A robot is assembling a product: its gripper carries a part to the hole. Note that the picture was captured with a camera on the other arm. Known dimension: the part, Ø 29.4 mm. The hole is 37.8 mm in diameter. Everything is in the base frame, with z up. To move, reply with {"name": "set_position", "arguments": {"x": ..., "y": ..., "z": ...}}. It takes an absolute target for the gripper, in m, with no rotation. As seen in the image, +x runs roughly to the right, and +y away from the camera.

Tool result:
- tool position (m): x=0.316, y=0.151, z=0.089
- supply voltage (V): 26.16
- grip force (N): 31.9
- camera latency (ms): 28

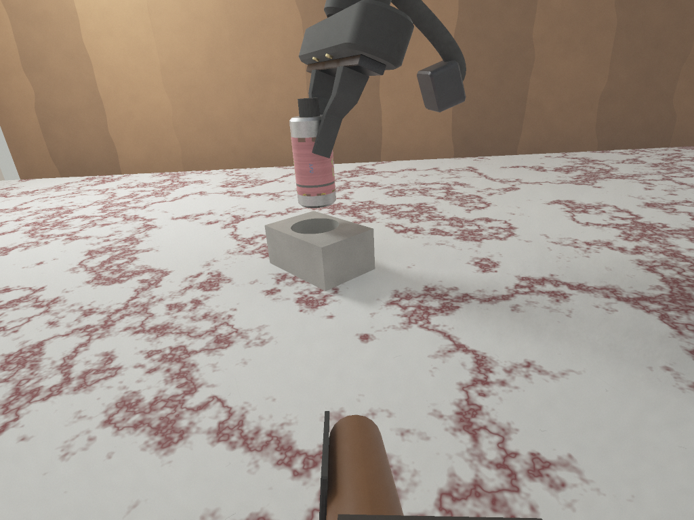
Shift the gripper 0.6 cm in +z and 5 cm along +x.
{"name": "set_position", "arguments": {"x": 0.366, "y": 0.151, "z": 0.095}}
